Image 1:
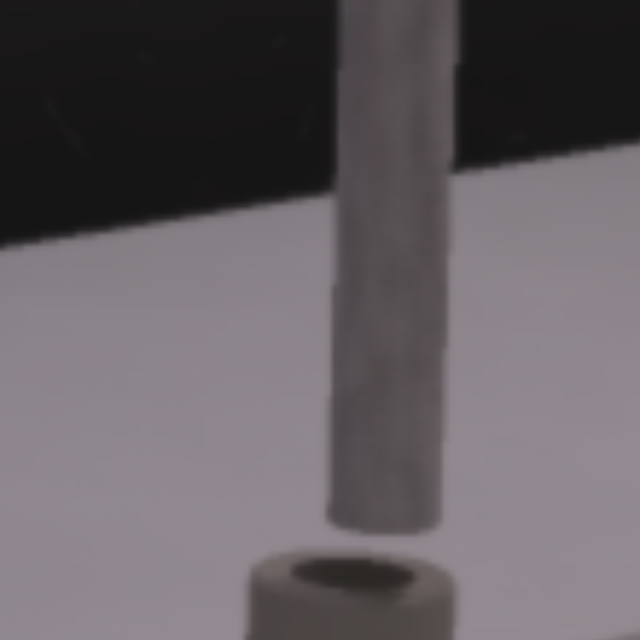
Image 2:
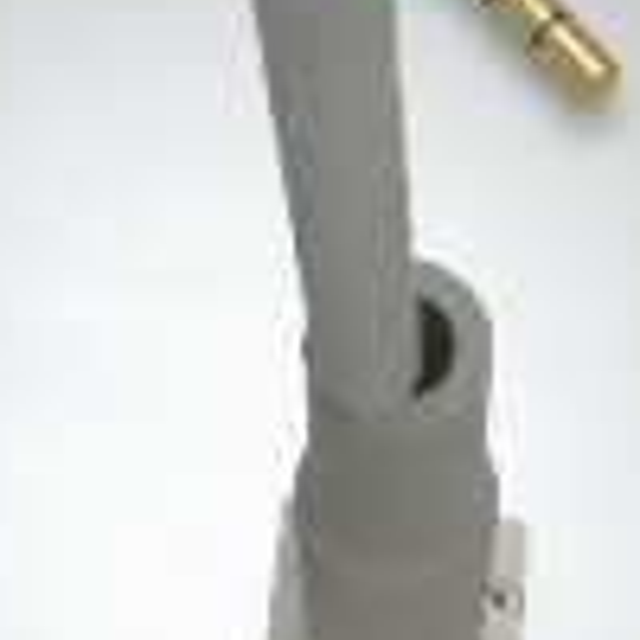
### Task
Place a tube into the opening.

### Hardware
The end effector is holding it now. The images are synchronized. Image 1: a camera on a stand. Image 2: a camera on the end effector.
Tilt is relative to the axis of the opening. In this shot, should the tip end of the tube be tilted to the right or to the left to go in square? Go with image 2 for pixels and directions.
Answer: It should be tilted to the left.
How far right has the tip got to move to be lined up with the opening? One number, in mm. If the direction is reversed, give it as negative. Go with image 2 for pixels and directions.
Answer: +2.3
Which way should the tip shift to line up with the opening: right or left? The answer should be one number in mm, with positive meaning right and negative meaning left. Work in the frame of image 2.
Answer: +2.3
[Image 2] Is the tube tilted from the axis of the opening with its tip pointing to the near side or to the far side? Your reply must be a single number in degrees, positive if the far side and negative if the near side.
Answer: 0
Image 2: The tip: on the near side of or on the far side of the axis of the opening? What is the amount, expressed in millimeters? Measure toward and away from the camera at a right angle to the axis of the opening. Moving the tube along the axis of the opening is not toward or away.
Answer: near side, 3.3 mm
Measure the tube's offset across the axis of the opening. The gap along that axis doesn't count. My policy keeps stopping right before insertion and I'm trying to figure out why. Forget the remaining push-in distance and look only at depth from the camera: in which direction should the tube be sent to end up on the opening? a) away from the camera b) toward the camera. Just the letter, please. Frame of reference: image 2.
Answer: a
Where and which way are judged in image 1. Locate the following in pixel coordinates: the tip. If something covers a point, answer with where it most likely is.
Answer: (383, 520)
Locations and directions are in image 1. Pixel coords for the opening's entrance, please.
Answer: (353, 573)
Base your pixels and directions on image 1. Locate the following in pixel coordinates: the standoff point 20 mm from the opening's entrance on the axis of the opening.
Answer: (368, 292)
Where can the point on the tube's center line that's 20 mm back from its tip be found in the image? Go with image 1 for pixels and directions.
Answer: (392, 236)
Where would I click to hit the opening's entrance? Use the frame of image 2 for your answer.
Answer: (397, 343)
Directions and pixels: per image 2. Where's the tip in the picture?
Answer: (367, 362)
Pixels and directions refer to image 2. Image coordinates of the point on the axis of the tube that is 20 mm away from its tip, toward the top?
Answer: (354, 252)
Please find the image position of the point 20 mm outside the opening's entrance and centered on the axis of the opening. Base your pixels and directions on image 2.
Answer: (399, 238)
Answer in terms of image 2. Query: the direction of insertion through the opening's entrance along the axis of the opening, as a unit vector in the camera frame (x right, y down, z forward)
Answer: [0.02, 0.54, 0.84]
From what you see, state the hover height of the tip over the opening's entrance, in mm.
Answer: 4.8 mm
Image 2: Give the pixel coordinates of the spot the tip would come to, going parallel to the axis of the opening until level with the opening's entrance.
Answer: (367, 385)
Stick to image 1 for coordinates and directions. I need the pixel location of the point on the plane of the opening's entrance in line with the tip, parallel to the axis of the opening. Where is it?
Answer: (380, 588)
